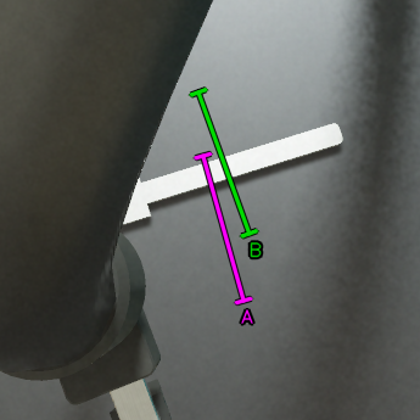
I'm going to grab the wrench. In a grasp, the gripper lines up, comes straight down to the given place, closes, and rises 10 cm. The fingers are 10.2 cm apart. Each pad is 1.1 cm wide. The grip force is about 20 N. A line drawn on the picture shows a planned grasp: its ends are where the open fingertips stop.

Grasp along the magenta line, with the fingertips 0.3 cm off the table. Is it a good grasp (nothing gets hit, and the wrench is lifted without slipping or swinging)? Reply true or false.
true
